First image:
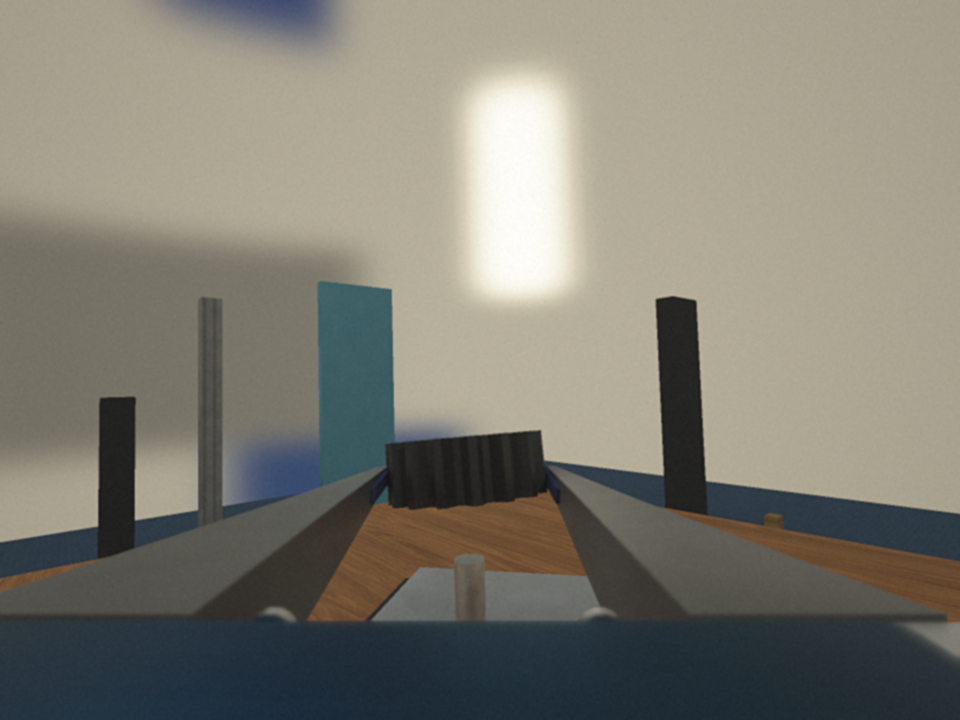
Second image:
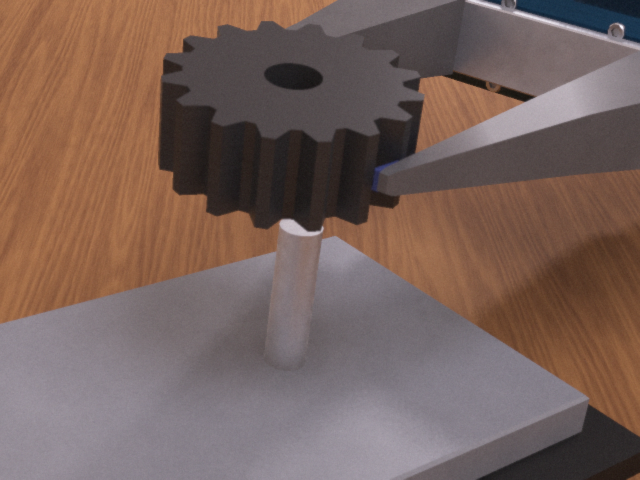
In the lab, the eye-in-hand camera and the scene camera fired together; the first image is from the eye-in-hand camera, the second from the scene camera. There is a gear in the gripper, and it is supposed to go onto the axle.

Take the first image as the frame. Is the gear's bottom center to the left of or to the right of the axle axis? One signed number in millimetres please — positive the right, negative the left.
0
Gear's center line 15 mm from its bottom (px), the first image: [465, 453]
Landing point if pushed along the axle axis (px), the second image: [276, 236]
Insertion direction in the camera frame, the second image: [-0.12, 0.89, 0.44]
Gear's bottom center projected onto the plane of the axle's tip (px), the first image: [470, 550]
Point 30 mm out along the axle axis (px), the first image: [466, 466]
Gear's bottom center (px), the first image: [468, 496]

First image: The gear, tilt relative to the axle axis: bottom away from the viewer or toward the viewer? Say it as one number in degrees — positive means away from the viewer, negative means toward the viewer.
-6.3

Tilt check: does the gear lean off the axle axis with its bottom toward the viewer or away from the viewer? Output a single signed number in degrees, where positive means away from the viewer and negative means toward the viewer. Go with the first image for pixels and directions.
-6.3
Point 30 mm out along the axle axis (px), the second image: [317, 102]
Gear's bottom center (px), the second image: [285, 162]

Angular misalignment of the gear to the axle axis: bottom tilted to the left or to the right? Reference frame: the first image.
Right

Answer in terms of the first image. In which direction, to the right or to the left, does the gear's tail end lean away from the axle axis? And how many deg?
3.2 deg left
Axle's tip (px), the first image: [469, 558]
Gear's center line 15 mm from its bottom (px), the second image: [291, 100]

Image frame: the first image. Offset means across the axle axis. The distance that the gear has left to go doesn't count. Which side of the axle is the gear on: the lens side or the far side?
the far side

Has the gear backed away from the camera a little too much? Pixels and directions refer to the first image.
Yes
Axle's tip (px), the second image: [301, 226]
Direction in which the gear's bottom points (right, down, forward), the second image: [-0.10, 0.83, 0.55]

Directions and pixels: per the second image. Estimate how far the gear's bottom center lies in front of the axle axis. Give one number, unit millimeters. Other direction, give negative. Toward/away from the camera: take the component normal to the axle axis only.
7
